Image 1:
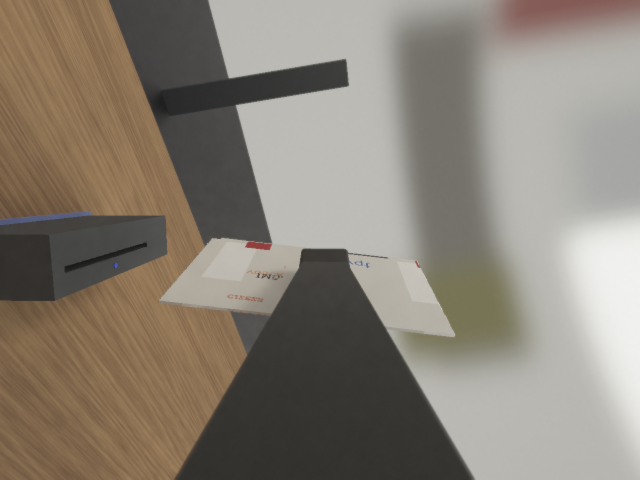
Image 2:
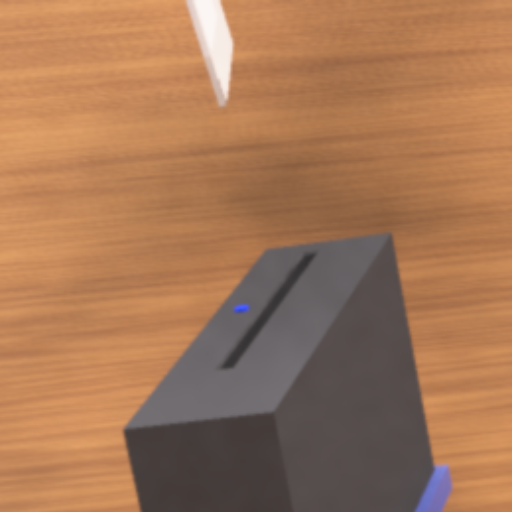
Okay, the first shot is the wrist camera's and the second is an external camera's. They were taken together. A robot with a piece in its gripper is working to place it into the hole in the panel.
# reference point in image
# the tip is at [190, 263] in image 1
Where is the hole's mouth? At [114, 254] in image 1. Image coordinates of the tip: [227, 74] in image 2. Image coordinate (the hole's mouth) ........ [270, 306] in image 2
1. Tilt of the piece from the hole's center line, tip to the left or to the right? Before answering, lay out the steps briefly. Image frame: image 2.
Tip at [227, 74]
10 mm back along its center line: [205, 4]
If it were straight, that would be at [213, 2]
The difference has a component of 8.1 px to the left
At about 7.34 px/mm, that's 8.1 / 7.34 = 1.1 mm
Its rear end leans asin(1.1 / 10) = 6° that way, so its tip points to the right
So: right
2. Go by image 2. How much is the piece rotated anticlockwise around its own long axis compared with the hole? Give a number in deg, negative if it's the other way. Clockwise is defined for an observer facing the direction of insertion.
13
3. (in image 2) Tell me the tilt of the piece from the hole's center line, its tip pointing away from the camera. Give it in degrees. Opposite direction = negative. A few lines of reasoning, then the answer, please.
Tip at [227, 74]
10 mm back along its center line: [205, 4]
If it were straight, that would be at [213, 2]
The difference has a component of 0.3 px further from the camera
At about 1.09 px/mm, that's 0.3 / 1.09 = 0.3 mm
Its rear end leans asin(0.3 / 10) = 2° that way, so its tip points nearer to the camera
So: -2
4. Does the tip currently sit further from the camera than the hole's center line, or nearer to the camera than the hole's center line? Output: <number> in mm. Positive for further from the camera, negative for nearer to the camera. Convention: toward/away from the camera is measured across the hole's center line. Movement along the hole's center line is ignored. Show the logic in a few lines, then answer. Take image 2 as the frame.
Image 2: tip at [227, 74], hole at [270, 306]
Image 1: tip at [190, 263], hole at [114, 254]
Let g be the gap along the axis, d the offset away from image 2's camera, and s the offset to the right in image 2
s ≈ 0.4 mm
In image 2 it looks 32.4 mm out along the axis: 0.97 g + 0.25 d = 32.4
In image 1 it looks 23.9 mm out along the axis: 0.88 g - 0.43 d - 0.2 s = 23.9
Solving: g = 31.3 mm, d = 8.2 mm
So: 8.2
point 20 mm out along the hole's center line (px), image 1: [167, 254]
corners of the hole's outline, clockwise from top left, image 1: [65, 266], [146, 242], [147, 246], [66, 272]
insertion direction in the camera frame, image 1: [-1.00, 0.00, 0.01]
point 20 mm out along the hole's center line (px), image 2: [242, 166]
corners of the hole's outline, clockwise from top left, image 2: [303, 253], [316, 252], [232, 366], [217, 368]
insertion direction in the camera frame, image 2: [0.18, 0.93, 0.31]
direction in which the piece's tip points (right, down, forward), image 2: [0.29, 0.91, 0.28]
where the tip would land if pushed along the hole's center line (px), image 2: [270, 291]
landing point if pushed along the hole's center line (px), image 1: [102, 263]
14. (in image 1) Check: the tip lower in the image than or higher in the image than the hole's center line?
lower
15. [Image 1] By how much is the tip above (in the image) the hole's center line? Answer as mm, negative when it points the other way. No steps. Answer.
-3.2
